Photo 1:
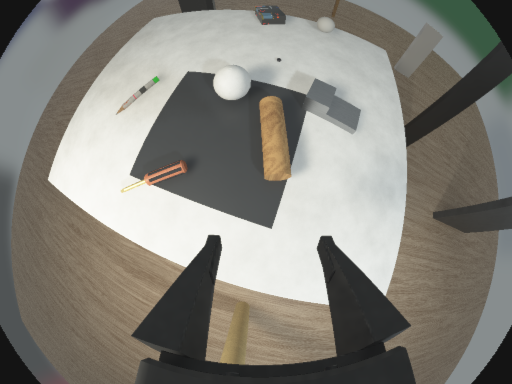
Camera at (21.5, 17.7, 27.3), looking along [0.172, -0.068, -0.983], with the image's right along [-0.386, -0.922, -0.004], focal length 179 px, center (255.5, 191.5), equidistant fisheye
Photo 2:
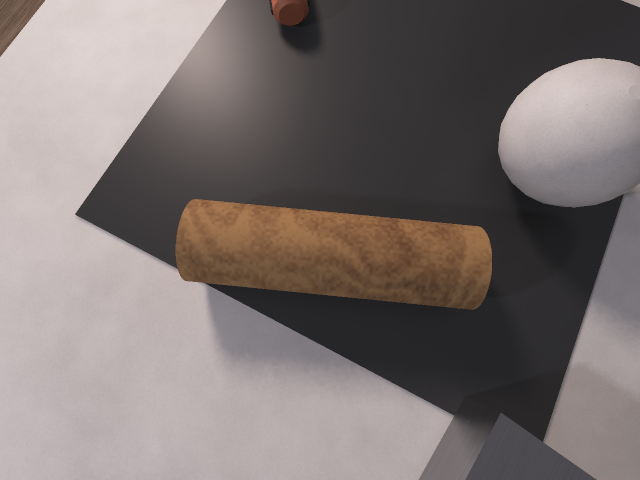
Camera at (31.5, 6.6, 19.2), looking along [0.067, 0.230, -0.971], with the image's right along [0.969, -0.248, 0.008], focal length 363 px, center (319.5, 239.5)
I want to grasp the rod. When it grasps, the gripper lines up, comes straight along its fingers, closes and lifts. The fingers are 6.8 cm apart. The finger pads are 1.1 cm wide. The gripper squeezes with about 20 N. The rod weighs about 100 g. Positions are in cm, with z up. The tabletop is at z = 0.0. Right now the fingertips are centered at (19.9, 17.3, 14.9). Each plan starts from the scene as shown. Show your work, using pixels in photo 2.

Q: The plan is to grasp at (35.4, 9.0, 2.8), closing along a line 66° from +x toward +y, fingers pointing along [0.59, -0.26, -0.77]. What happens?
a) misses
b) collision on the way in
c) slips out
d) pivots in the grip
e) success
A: Open fingertips: (377, 331) and (395, 188)
Their height above the table: 2.8 cm
Way in: clear.
The fingers overlap it by 2.0 cm from their tips.
Width at the pads: 3.8 cm
Once gripped, the pads press on it about 15° from head-on.
Weight: about 100 g
Center of mass: (332, 253)
The pads can hold that.
Answer: e

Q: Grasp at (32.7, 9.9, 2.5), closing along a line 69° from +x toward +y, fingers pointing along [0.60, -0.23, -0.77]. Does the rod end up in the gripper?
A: Open fingertips: (316, 325) and (332, 184)
Their height above the table: 2.5 cm
Way in: clear.
The fingers overlap it by 2.4 cm from their tips.
Width at the pads: 3.8 cm
Once gripped, the pads press on it about 5° from head-on.
Weight: about 100 g
Center of mass: (332, 253)
The pads can hold that.
Answer: Yes
